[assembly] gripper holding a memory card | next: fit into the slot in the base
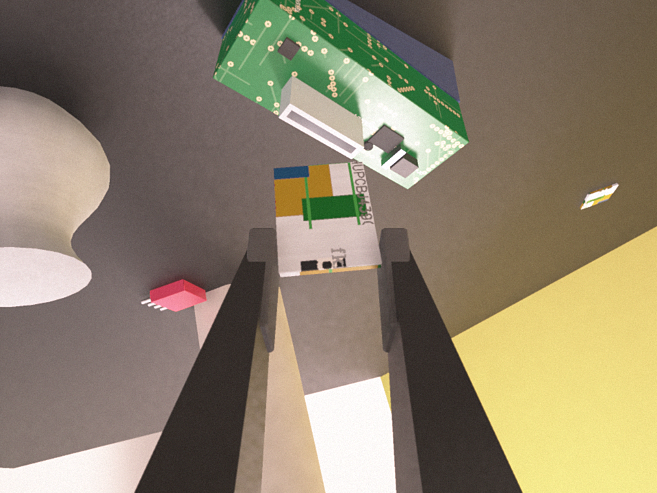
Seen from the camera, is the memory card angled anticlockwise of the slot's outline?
Yes

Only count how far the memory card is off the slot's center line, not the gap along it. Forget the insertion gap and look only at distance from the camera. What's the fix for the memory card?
Move it away from the camera.

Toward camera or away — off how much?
6.7 mm toward the camera.

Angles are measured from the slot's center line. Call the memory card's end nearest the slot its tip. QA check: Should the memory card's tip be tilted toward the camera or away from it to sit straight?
The tip should be tilted 3.6° away from the camera.

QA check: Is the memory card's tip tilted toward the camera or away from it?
The tip is tilted 3.6° toward the camera.

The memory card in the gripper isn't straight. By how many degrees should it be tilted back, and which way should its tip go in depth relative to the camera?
3.6°, tip away from the camera

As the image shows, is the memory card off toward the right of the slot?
No

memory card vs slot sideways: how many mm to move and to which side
1.2 mm, right

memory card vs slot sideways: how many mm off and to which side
1.2 mm, left

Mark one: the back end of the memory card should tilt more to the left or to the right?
left

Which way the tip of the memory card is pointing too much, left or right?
It points too much to the left.
